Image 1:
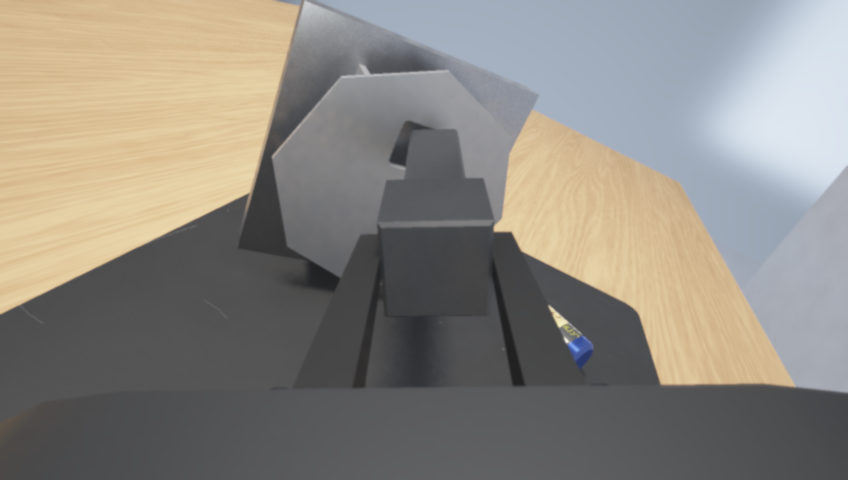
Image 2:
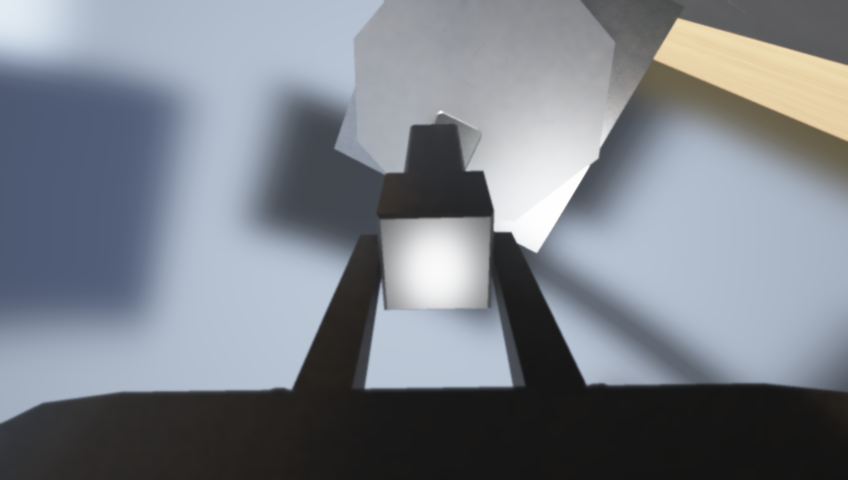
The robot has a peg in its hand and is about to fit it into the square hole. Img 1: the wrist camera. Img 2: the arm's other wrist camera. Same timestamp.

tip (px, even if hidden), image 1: (434, 152)
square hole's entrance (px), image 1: (418, 149)
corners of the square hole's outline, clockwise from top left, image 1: (405, 120), (448, 134), (429, 175), (388, 163)
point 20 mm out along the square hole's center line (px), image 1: (430, 169)
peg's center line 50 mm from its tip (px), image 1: (435, 201)
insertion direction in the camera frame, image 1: [-0.25, -0.53, 0.81]
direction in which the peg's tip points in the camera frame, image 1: [0.01, -0.46, 0.89]
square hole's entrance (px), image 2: (450, 143)
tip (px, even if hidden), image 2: (434, 146)
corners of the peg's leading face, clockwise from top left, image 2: (412, 126), (455, 125), (455, 166), (413, 167)
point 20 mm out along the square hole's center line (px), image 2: (438, 153)
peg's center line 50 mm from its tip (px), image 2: (435, 194)
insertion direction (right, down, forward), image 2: [0.28, -0.35, 0.90]
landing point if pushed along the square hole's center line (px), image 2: (437, 144)
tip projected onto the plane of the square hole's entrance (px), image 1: (430, 146)
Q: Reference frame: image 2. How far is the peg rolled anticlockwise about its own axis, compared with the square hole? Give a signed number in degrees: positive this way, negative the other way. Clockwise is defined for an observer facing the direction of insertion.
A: +24
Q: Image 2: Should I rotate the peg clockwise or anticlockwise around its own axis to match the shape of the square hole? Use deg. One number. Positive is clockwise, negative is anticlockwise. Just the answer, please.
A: +24
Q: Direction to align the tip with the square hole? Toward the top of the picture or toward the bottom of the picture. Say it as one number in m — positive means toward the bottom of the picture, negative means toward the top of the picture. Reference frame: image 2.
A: -0.001
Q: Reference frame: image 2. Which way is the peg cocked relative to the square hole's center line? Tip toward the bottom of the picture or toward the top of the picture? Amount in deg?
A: up, 6 degrees
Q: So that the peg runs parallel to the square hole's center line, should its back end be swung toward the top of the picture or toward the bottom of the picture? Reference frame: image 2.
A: up
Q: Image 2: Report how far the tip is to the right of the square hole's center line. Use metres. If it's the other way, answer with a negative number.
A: -0.005
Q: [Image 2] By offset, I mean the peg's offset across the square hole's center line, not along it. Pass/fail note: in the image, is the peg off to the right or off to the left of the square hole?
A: Off to the left
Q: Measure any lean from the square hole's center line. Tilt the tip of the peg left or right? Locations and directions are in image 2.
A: Right
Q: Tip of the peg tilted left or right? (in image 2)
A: Left
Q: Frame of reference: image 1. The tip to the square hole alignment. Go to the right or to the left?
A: left
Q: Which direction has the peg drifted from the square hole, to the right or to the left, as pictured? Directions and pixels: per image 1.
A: It has drifted to the right.
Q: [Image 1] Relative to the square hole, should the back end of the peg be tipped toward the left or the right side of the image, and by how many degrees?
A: Toward the right side, 15 degrees
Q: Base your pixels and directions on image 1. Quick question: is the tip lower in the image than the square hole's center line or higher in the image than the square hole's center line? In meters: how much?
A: higher, 0.001 m
